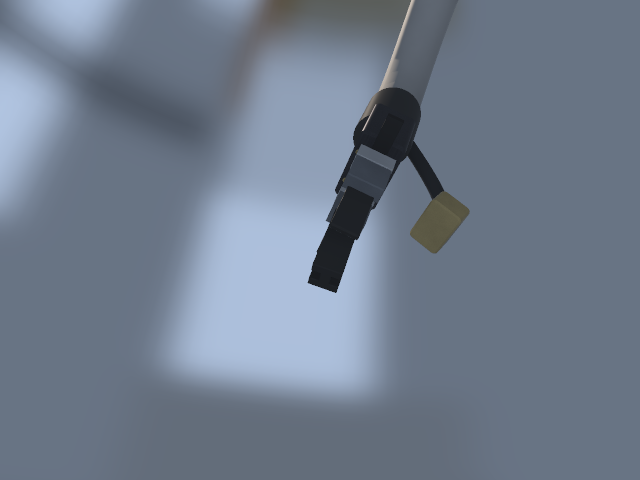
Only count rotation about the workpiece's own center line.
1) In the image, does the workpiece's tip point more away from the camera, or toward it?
toward
